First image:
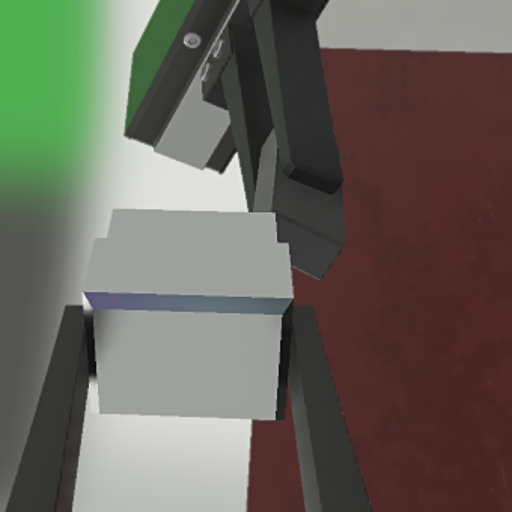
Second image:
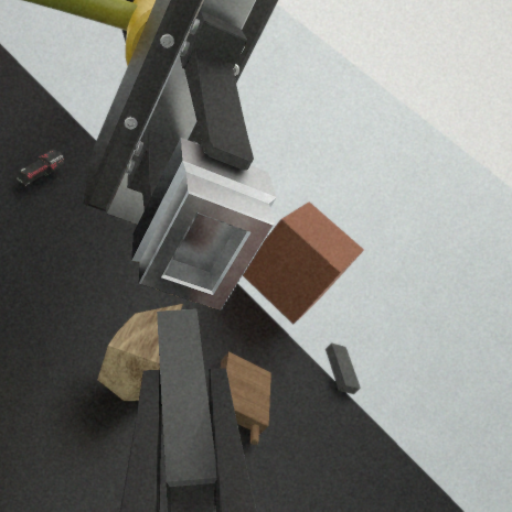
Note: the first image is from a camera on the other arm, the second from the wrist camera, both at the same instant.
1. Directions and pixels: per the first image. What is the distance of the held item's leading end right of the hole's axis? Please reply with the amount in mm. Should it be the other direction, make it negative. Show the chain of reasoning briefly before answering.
Leading end at (296, 246), hole at (193, 259)
Gap along the axis ≈ 5.5 mm
Pushed straight in, it lands at (298, 267)
Its miss has a component of 104.9 px right
Scale that way ≈ 5.88 px/mm
Offset = 104.9 / 5.88 = 17.8 mm
Answer: 17.8

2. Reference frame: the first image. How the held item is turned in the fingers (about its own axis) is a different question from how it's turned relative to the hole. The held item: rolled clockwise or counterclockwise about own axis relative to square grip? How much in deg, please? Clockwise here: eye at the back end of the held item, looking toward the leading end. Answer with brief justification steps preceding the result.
Across its leading end, its midline runs from (262, 229) to (330, 263)
Square in the fingers, that would run from (262, 229) to (330, 264)
So it's rolled about 0°
Answer: 0°

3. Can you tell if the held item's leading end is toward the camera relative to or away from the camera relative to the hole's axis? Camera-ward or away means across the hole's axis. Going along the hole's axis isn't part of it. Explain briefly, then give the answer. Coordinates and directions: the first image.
The first image: leading end at (296, 246), hole at (193, 259)
The second image: leading end at (177, 330), hole at (205, 255)
Let g be the gap along the axis, d the offset away from the first image's camera, and s the offset to the right in the first image
s ≈ 17.8 mm
In the first image it looks 3.3 mm out along the axis: 0.63 g - 0.77 d + 0.07 s = 3.3
In the second image it looks 16.1 mm out along the axis: 0.59 g + 0.45 d + 0.67 s = 16.1
Solving: g = 5.6 mm, d = 1.9 mm
Answer: away

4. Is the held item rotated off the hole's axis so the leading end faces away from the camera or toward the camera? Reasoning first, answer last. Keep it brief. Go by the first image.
Leading end at (296, 246)
20 mm back along its center line: (298, 190)
If it were straight, that would be at (289, 182)
The difference has a component of 7.7 px away from the camera
At about 4.22 px/mm, that's 7.7 / 4.22 = 1.8 mm
Its back end leans asin(1.8 / 20) = 5° that way, so its leading end points toward the camera
Answer: toward

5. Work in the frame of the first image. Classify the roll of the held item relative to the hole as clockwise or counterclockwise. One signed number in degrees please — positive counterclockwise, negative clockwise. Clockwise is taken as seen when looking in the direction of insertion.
26

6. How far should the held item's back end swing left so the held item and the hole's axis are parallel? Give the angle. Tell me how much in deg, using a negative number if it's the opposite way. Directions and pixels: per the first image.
5
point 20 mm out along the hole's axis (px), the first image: (198, 191)
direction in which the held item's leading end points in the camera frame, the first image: [-0.14, 0.36, -0.92]
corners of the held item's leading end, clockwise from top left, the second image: (159, 311), (193, 308), (193, 348), (161, 350)
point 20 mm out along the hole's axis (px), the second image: (212, 316)
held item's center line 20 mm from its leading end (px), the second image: (184, 407)
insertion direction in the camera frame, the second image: [-0.04, -0.49, 0.87]
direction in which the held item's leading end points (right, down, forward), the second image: [-0.08, -0.59, 0.80]
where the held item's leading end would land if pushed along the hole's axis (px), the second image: (176, 313)
